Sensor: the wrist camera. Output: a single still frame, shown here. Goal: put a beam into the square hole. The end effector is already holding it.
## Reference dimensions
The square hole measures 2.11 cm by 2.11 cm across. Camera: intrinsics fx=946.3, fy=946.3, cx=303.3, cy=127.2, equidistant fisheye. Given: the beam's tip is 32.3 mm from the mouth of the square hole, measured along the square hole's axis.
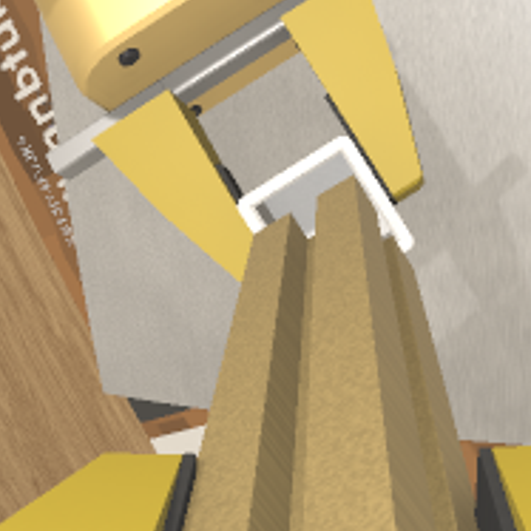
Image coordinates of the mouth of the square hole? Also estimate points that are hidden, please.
(325, 224)
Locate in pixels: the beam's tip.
(334, 252)
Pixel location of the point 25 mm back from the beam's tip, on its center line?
(335, 305)
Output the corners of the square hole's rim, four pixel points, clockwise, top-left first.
(254, 207), (341, 153), (396, 240), (309, 293)
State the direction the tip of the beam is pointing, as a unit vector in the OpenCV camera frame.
[0.02, -0.18, 0.98]
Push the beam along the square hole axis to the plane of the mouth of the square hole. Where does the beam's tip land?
(336, 232)
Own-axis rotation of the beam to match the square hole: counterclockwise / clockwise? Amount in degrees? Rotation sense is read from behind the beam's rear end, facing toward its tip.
counterclockwise, 1°
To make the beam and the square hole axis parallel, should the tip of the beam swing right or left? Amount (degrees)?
right, 1°
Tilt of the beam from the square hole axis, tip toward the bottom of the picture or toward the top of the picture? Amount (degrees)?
up, 11°
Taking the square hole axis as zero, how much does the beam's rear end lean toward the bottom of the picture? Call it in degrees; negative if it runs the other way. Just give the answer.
11
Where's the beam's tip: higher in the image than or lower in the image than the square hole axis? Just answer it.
lower
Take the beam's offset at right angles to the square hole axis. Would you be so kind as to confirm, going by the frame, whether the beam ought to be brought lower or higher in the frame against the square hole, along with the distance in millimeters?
Higher, 2 mm
